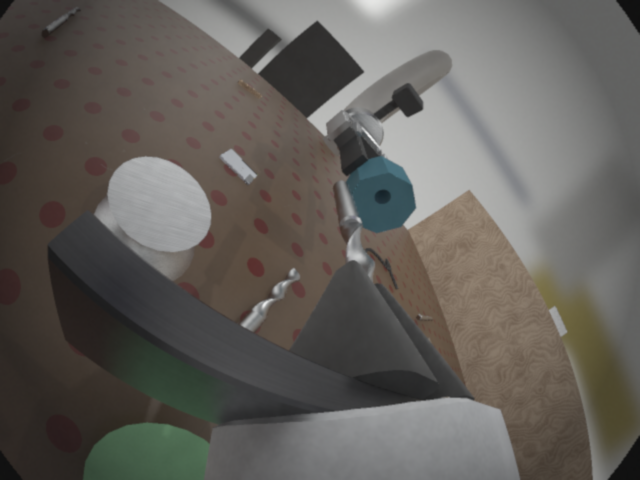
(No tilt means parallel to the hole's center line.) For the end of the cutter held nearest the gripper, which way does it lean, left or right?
right
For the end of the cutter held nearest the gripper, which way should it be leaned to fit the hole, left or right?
left
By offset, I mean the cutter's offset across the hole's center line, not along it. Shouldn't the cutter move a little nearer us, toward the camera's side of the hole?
No
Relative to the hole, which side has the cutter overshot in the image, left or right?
Left
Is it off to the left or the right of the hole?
left
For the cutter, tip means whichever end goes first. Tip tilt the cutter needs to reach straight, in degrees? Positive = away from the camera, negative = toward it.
-6°
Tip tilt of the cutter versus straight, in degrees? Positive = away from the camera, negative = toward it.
+6°
